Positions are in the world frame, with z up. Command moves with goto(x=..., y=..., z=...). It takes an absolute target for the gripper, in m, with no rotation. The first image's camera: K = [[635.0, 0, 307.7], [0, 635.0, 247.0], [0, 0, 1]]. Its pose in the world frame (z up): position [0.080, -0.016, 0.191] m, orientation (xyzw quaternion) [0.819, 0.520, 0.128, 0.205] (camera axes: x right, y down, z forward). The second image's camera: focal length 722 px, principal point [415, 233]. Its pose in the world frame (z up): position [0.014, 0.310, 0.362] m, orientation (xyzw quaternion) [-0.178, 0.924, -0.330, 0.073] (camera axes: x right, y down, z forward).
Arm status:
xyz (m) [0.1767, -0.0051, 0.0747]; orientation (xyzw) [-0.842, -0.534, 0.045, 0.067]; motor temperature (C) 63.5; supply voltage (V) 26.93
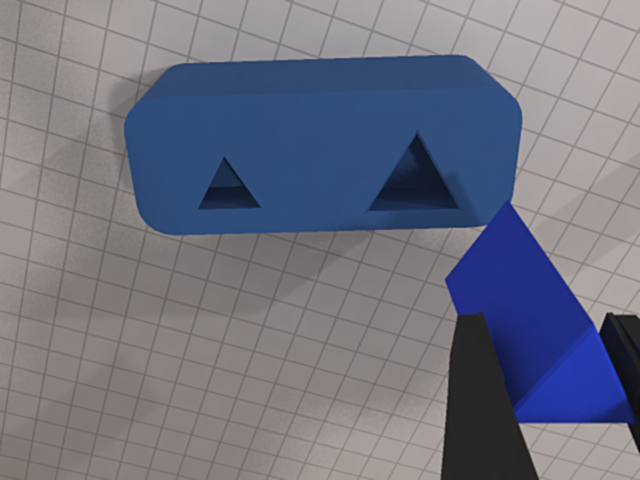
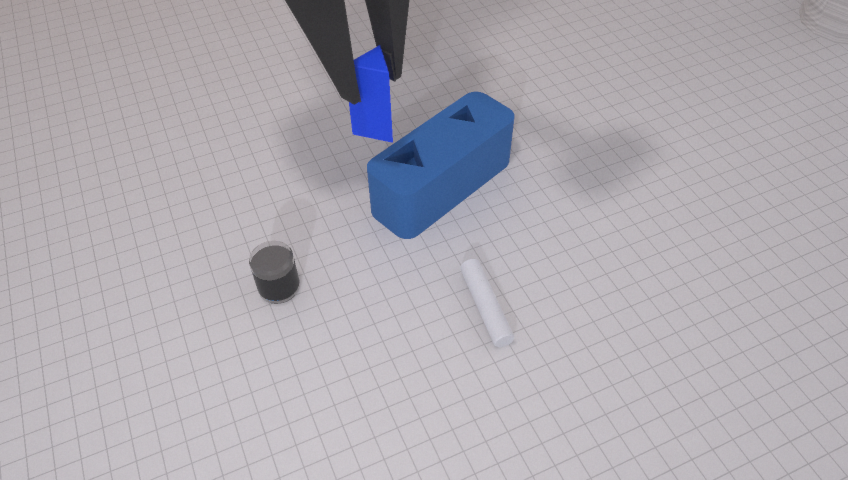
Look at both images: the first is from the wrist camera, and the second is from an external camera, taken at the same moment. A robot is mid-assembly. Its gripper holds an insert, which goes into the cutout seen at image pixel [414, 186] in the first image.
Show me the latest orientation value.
[-0.842, -0.534, 0.045, 0.067]

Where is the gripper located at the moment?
[0.1767, -0.0051, 0.0747]

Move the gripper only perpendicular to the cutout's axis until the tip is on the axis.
goto(x=0.1620, y=-0.0192, z=0.0747)
